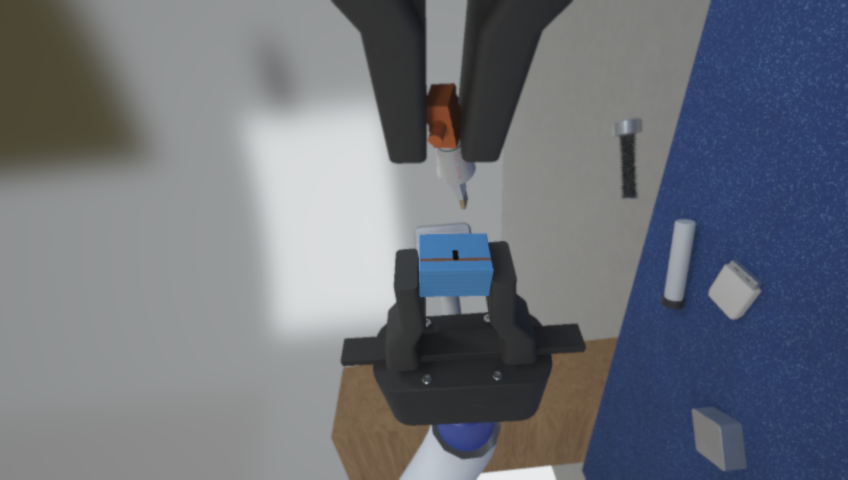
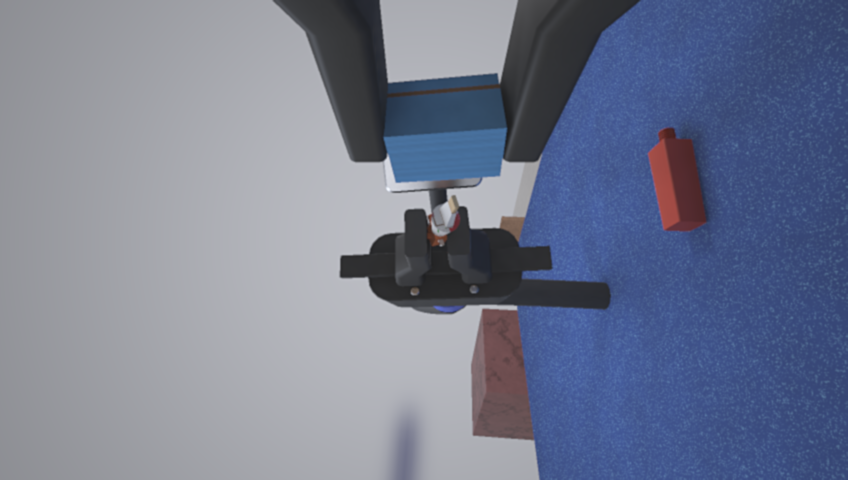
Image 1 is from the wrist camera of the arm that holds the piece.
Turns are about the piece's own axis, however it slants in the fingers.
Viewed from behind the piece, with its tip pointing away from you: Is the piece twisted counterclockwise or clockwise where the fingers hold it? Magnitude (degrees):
Clockwise, 15°
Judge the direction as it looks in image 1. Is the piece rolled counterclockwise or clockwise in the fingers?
Clockwise
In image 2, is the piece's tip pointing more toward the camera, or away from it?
Toward
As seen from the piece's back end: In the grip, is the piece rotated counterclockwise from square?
No
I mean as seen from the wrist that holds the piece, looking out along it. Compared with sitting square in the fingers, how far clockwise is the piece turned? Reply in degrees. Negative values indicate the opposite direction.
15
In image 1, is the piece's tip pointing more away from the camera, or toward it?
Away
